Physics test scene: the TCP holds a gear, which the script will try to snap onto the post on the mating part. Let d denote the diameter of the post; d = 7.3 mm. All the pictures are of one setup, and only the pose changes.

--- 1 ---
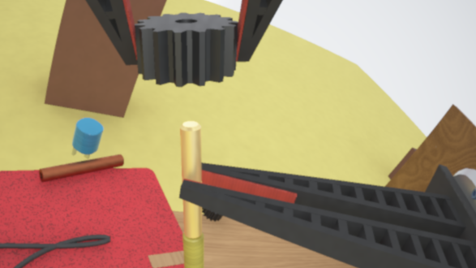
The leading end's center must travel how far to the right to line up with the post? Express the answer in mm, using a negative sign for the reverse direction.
+0.8
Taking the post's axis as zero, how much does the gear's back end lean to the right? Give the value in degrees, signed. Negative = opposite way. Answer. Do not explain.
0
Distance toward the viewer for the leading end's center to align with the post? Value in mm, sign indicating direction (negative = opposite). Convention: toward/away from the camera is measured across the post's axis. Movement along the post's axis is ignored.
+12.1
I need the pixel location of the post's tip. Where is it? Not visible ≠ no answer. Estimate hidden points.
[190, 124]
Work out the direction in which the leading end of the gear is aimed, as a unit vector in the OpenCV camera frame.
[0.00, 0.81, 0.59]

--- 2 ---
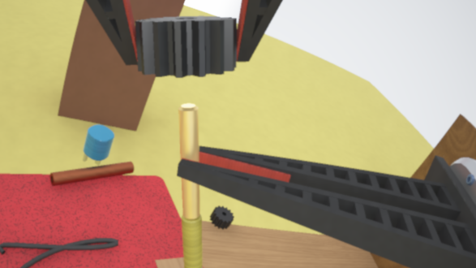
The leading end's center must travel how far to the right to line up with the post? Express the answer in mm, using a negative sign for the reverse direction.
0.0
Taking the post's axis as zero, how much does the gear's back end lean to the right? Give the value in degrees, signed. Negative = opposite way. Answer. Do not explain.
0
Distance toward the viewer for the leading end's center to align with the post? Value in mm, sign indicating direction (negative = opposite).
0.0
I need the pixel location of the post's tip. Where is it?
[188, 105]
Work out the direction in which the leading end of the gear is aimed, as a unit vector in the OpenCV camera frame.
[0.02, 0.88, 0.47]

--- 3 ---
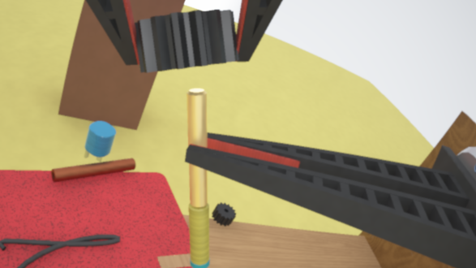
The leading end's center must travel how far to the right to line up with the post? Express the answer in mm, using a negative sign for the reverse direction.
+2.3
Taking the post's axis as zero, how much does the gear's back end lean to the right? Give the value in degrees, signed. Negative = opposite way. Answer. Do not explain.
-6
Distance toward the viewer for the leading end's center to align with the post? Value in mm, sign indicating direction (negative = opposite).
-0.5
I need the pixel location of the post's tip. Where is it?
[196, 90]
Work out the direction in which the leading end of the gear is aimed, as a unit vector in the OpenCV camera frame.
[0.12, 0.93, 0.35]

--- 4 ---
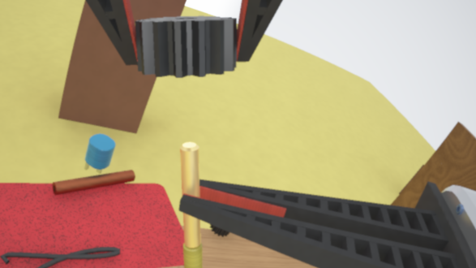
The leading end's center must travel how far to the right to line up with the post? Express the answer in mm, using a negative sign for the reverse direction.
0.0
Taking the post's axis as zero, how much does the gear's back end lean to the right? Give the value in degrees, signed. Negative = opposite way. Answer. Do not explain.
0
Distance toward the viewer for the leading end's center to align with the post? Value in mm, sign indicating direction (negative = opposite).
0.0
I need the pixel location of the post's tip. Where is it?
[189, 144]
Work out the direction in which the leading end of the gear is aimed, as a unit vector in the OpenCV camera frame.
[0.02, 0.88, 0.47]

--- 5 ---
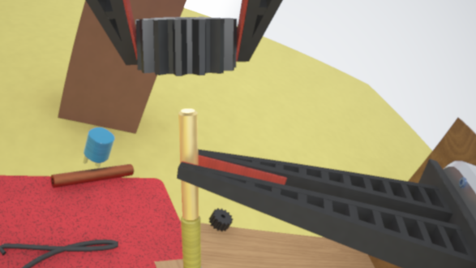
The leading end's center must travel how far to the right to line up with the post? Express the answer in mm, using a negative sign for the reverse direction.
0.0
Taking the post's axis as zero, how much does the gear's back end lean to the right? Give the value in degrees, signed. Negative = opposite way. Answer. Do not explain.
+1
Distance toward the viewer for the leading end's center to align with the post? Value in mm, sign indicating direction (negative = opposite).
-4.2
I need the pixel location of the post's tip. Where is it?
[187, 110]
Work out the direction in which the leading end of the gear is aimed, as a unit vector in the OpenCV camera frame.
[0.00, 0.89, 0.45]

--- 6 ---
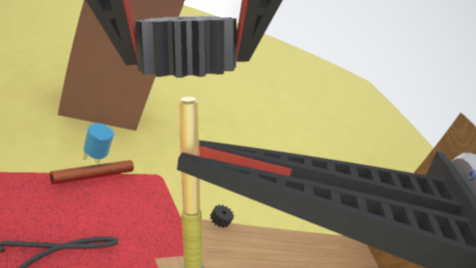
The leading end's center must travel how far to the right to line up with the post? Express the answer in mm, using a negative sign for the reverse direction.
+0.1
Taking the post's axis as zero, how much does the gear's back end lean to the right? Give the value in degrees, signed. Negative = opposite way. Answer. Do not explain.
0
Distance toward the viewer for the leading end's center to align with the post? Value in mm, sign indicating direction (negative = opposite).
+0.1
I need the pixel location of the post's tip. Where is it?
[188, 99]
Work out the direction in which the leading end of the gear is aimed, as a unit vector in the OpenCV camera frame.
[0.02, 0.88, 0.47]

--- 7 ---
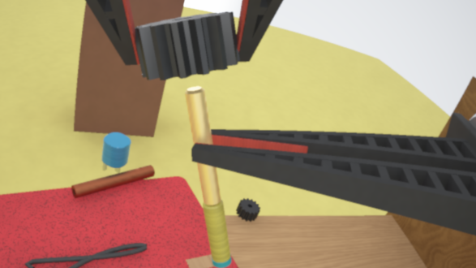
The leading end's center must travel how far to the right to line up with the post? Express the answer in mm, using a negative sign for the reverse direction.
-0.1
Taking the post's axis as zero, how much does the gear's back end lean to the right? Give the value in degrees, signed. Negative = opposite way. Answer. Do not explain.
0
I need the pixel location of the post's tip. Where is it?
[194, 88]
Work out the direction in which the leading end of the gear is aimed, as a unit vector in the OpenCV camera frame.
[0.16, 0.87, 0.47]

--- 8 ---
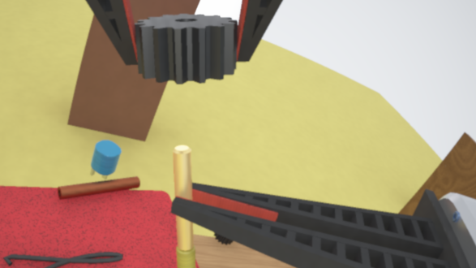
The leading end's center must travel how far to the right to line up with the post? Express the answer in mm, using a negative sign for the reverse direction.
-2.8
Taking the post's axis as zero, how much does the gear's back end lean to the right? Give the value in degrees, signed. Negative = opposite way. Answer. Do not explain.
0
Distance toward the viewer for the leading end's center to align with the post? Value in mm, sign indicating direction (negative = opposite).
-2.3
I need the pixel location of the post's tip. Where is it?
[181, 147]
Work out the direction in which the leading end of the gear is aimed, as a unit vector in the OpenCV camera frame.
[0.01, 0.83, 0.56]
